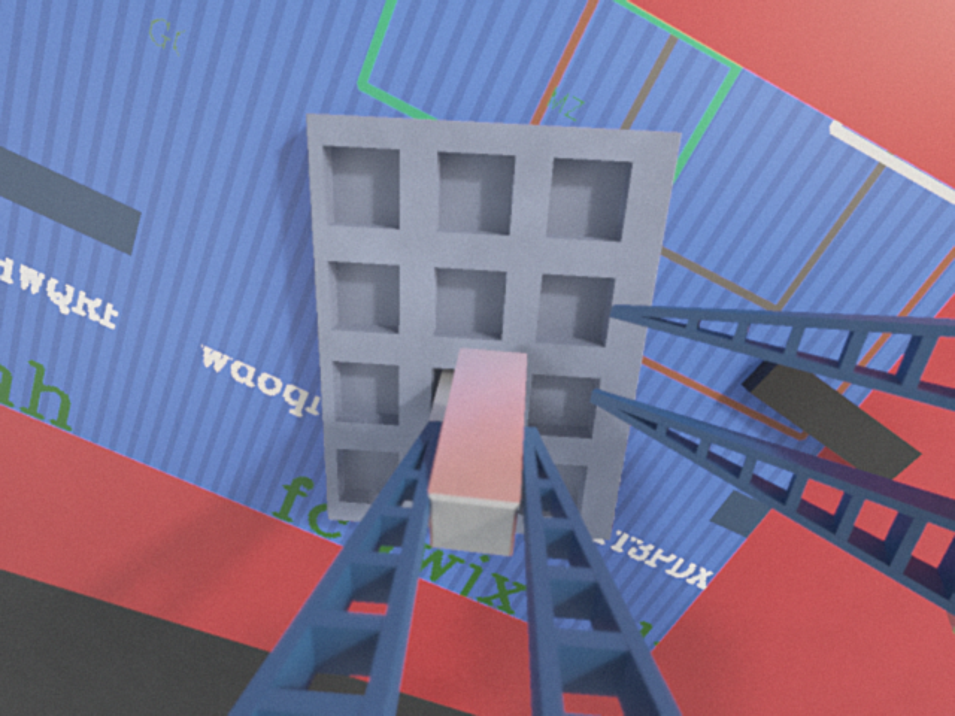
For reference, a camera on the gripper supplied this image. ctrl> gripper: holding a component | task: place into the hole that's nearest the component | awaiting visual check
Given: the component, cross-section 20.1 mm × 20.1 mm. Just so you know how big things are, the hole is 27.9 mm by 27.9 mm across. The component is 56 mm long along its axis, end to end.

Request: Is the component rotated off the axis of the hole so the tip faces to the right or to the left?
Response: right
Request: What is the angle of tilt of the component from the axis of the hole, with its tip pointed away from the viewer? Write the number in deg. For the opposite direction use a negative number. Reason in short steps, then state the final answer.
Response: If it were straight, the component would be seen about 22° from end-on
It's seen about 39° from end-on
Its rear end leans 39 - 22 = 17° away from the viewer, so its tip points toward the viewer
Final answer: -17
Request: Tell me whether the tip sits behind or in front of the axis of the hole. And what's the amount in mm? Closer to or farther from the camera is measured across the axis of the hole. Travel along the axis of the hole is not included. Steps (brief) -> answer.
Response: Tip at (492, 374), hole at (468, 304)
Gap along the axis ≈ 47.0 mm
Pushed straight in, it lands at (493, 330)
Its miss has a component of 22.4 px away from the viewer
Scale that way ≈ 2.46 px/mm
Offset = 22.4 / 2.46 = 9.1 mm
Final answer: behind, 9.1 mm
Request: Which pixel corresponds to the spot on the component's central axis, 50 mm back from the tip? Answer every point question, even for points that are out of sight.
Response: (474, 507)
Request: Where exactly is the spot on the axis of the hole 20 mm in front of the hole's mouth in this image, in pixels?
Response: (465, 318)
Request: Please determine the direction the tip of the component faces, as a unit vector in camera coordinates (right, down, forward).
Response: [0.11, -0.61, 0.79]
